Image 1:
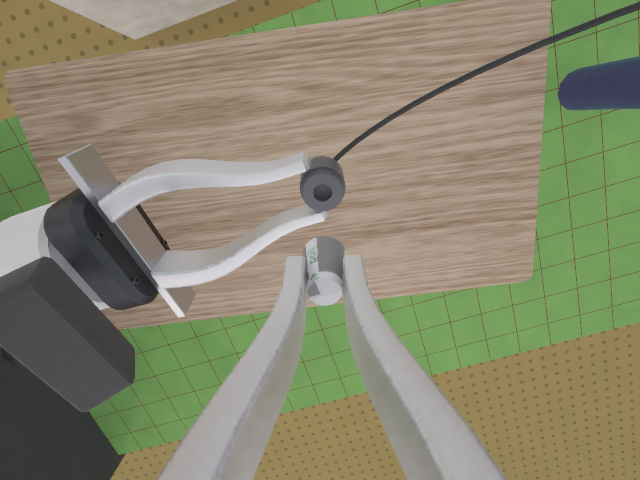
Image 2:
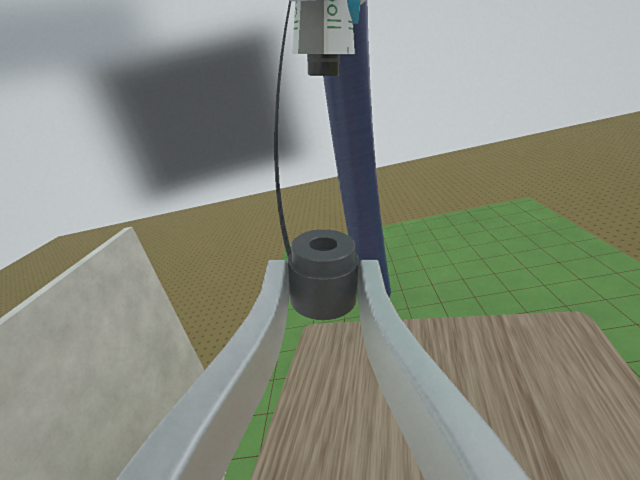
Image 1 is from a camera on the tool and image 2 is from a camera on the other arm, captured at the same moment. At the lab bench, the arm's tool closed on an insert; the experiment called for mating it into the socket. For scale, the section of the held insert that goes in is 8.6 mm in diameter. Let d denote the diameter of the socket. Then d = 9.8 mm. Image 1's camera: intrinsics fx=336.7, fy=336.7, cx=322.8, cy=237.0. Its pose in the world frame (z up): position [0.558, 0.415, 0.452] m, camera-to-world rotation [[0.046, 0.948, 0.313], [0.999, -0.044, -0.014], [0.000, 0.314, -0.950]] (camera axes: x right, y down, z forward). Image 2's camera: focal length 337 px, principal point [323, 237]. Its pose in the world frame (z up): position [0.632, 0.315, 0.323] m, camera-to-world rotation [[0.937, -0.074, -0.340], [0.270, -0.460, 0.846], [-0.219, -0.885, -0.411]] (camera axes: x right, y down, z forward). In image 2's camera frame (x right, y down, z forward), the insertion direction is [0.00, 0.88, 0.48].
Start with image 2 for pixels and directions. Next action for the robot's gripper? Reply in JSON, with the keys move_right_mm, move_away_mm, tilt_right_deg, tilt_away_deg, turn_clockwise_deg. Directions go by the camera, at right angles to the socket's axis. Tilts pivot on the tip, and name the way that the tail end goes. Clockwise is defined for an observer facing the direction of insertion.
{"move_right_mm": 0.0, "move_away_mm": 0.0, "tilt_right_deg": 0, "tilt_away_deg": 0, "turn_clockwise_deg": 0}
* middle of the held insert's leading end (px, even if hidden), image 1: [323, 247]
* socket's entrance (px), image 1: [322, 193]
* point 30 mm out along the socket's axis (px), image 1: [323, 219]
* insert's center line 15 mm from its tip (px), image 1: [324, 269]
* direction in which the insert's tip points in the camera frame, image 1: [-0.01, -0.52, 0.85]
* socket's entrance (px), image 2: [323, 243]
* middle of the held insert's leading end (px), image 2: [323, 75]
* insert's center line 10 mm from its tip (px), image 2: [323, 32]
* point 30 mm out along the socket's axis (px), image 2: [323, 158]
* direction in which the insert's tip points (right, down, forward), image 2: [0.00, 0.88, 0.48]
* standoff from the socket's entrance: 53.0 mm
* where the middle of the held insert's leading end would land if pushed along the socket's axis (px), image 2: [323, 243]
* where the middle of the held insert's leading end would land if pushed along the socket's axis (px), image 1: [322, 193]
